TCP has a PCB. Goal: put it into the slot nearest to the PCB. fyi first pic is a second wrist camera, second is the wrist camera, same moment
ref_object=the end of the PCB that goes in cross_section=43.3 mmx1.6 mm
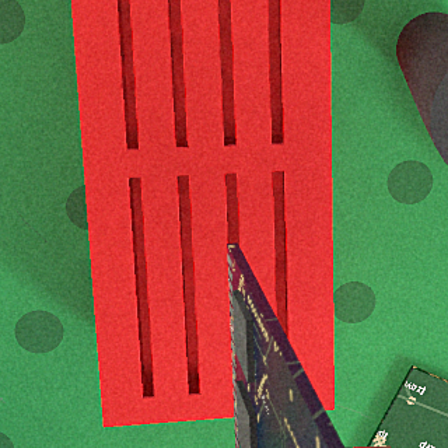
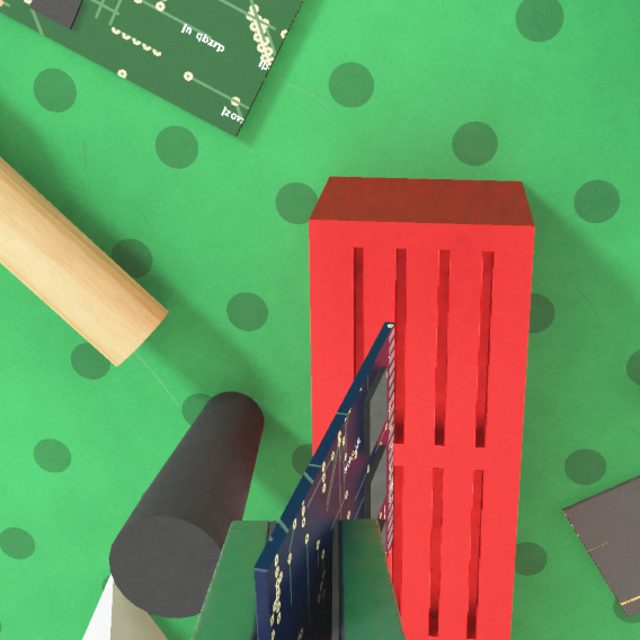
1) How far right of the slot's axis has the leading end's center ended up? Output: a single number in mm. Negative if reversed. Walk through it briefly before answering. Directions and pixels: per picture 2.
Leading end at [389, 436], slot at [399, 350]
Gap along the axis ≈ 33.7 mm
Pushed straight in, it lands at [399, 350]
Its miss has a component of 0.2 px left
Scale that way ≈ 4.89 px/mm
Offset = 0.2 / 4.89 = 0.0 mm
Answer: 0.0
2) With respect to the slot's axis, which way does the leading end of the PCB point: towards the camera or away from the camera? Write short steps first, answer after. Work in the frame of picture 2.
Leading end at [389, 436]
30 mm back along its center line: [341, 551]
If it were straight, that would be at [375, 549]
The difference has a component of 8.7 px away from the camera
At about 6.02 px/mm, that's 8.7 / 6.02 = 1.4 mm
Its back end leans asin(1.4 / 30) = 3° that way, so its leading end points towards the camera
Answer: Towards
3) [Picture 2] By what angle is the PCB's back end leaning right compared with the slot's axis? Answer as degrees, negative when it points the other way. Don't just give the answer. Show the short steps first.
Leading end at [389, 436]
30 mm back along its center line: [341, 551]
If it were straight, that would be at [375, 549]
The difference has a component of 33.6 px left
At about 7.14 px/mm, that's 33.6 / 7.14 = 4.7 mm
Its back end leans asin(4.7 / 30) = 9° that way, so its leading end points right
Answer: -9
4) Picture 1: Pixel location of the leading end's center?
[237, 374]
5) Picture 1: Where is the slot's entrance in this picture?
[235, 285]
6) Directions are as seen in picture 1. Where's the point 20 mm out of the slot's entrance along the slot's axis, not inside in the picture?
[236, 334]
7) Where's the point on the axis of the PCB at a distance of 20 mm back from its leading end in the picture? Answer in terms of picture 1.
[262, 440]
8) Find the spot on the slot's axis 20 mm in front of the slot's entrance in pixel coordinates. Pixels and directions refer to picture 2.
[394, 397]
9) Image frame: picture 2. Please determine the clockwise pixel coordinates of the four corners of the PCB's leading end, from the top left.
[385, 322], [394, 323], [393, 541], [384, 539]
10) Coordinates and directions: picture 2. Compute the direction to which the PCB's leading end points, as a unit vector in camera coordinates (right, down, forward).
[0.25, -0.32, 0.91]
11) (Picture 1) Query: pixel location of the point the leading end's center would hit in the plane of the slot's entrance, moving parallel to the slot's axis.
[235, 285]
